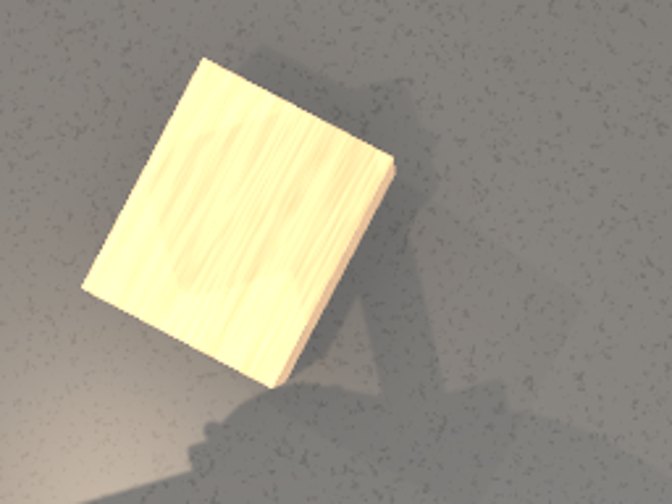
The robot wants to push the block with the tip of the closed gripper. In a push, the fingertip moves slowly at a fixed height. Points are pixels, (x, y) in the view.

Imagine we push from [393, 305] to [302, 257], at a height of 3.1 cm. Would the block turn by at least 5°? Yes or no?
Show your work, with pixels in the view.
In the view, it goes mostly left.
The center of mass is at [246, 228]. Projected to the push's height, it's at [242, 225].
The push's line passes through the center of mass.
Pushing left, through the center of mass, slides it with almost no turn.
Answer: No
